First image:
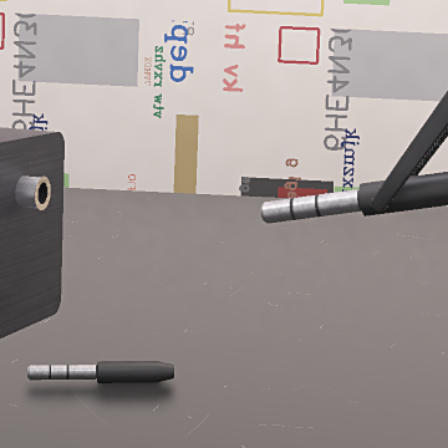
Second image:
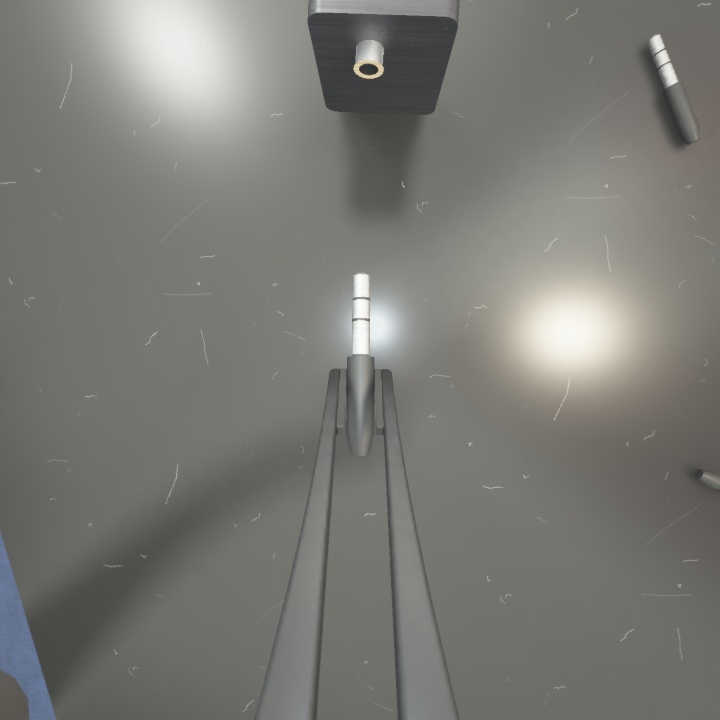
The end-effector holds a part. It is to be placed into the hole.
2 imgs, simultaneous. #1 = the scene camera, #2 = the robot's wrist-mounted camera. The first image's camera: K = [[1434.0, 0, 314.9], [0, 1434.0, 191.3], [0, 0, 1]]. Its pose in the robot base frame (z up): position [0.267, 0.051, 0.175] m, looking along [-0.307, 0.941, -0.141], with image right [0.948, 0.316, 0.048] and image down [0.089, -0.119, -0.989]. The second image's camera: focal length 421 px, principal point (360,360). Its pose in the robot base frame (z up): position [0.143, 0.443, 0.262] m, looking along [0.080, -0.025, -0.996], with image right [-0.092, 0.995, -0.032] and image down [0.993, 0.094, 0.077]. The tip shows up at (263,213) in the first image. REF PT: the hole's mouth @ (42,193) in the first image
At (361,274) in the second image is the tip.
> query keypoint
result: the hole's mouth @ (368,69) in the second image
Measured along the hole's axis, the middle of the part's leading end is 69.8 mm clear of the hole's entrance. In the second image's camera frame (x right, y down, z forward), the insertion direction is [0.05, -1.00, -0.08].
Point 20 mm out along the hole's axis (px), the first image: (103,199)
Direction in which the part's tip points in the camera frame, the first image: [-0.96, 0.13, 0.25]
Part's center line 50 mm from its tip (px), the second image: (360,415)
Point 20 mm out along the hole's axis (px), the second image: (365,129)
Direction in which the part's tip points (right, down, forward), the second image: [0.01, -0.99, 0.13]
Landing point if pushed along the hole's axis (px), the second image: (372,69)
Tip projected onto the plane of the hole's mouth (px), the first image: (44,192)

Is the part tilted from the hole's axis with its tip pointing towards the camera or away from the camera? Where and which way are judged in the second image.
Away

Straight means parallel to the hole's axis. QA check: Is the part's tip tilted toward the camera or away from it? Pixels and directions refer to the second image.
The tip is tilted 12° away from the camera.

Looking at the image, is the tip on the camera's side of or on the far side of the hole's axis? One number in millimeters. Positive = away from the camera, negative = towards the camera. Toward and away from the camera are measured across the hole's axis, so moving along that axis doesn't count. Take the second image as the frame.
0

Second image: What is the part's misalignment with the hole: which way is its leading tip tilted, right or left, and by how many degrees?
Left, 2 degrees
